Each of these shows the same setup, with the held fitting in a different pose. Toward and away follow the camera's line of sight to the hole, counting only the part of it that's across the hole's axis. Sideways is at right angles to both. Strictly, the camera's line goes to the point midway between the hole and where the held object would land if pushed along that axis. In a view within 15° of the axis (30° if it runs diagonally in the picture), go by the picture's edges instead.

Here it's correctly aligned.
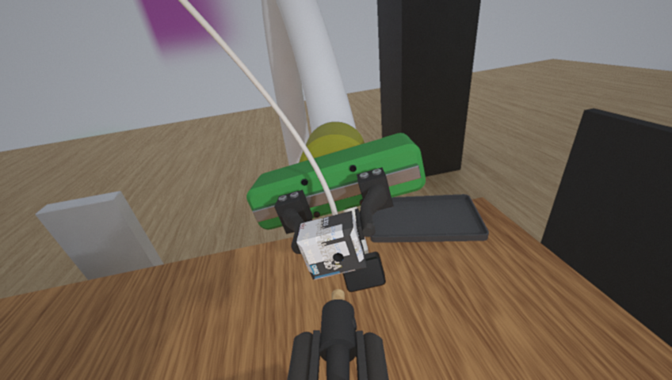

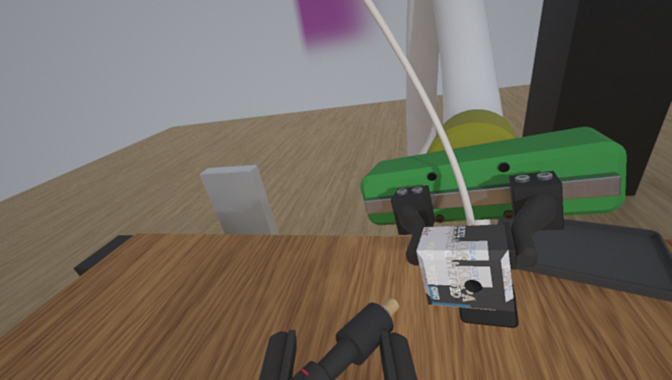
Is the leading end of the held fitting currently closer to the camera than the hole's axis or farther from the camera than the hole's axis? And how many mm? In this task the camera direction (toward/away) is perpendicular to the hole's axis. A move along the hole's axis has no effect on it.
15 mm farther
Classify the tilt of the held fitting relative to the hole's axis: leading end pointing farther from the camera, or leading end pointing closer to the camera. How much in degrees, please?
1 degree closer
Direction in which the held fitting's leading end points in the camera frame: [0.70, -0.32, 0.64]

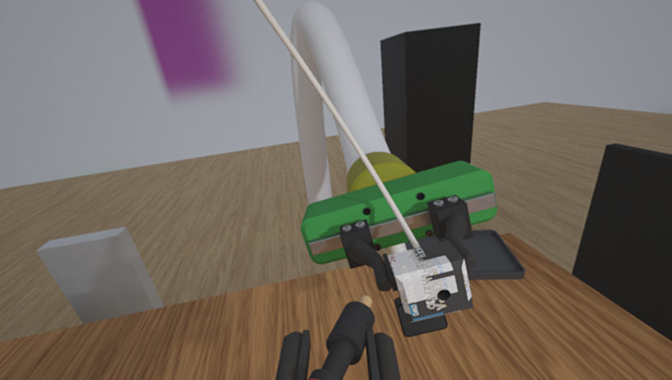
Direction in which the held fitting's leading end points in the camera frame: [0.38, -0.29, 0.88]

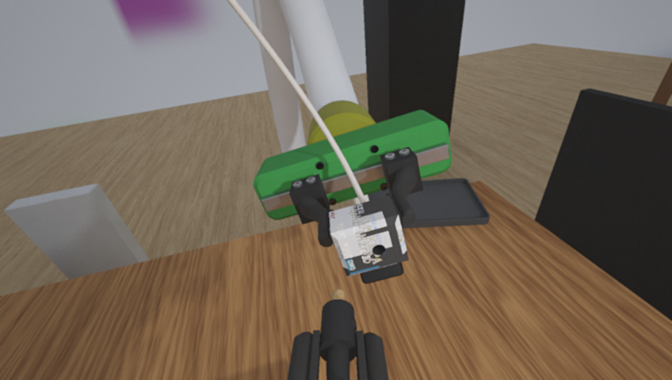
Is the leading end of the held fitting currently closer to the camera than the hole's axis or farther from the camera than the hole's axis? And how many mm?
10 mm farther
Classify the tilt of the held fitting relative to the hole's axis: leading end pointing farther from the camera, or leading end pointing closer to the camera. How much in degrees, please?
3 degrees farther
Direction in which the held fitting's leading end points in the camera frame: [0.02, -0.41, 0.91]

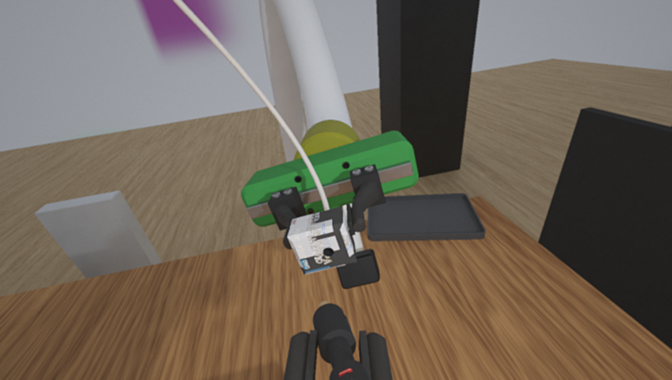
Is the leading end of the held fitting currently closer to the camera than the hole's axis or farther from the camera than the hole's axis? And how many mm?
7 mm farther
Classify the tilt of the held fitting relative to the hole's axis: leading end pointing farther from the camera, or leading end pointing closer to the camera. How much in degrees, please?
17 degrees farther
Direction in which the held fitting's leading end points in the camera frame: [-0.19, -0.13, 0.97]

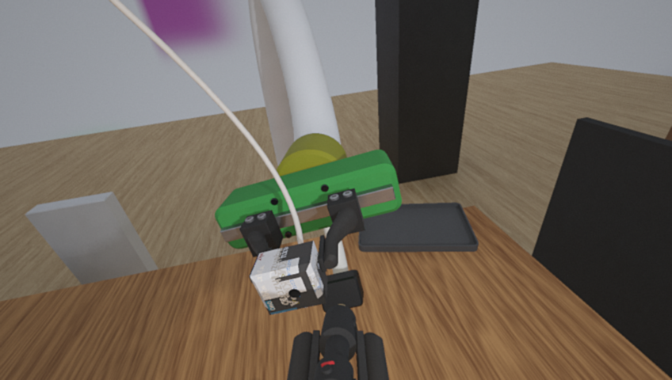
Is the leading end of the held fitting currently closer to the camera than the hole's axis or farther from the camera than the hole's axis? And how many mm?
3 mm closer
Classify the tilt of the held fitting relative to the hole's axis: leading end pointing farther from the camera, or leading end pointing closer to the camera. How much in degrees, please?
21 degrees farther
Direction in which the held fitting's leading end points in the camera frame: [0.08, -0.05, 1.00]

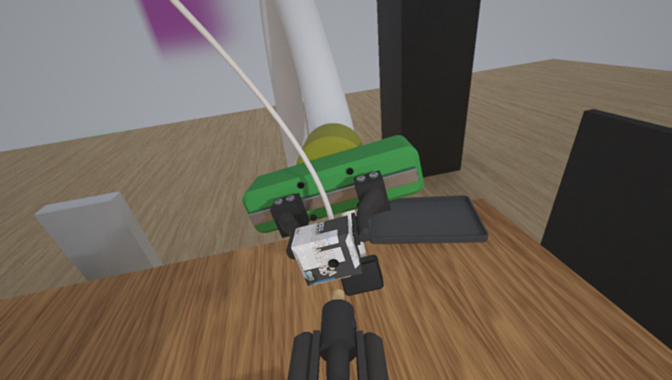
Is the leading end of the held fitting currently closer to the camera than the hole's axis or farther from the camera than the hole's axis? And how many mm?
1 mm closer
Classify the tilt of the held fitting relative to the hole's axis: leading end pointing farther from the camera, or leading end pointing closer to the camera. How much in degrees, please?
0 degrees
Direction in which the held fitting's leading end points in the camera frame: [0.02, -0.41, 0.91]

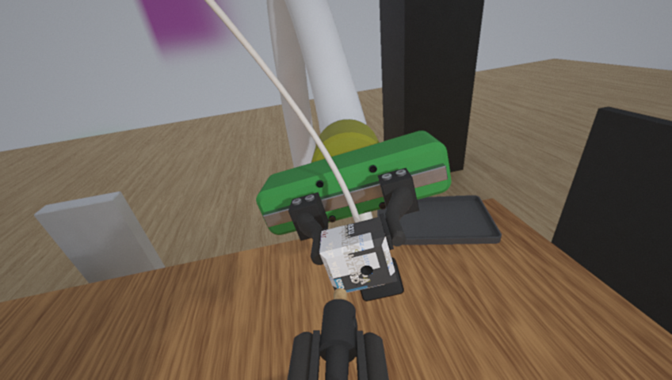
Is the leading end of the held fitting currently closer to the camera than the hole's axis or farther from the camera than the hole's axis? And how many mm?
3 mm farther
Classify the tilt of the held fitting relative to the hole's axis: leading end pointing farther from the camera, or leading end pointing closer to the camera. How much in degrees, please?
2 degrees closer
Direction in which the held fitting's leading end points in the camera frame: [0.06, -0.44, 0.90]
